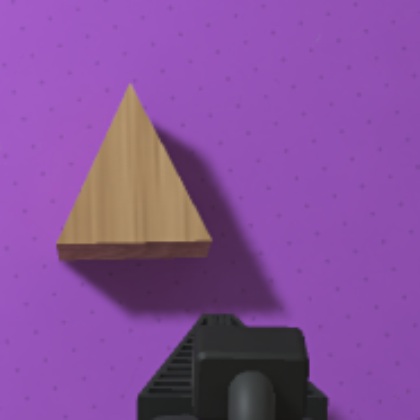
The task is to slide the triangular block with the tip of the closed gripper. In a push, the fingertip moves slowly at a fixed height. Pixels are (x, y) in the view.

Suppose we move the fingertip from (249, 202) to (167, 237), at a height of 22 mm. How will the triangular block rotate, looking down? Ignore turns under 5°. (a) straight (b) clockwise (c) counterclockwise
b

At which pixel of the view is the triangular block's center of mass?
(132, 198)
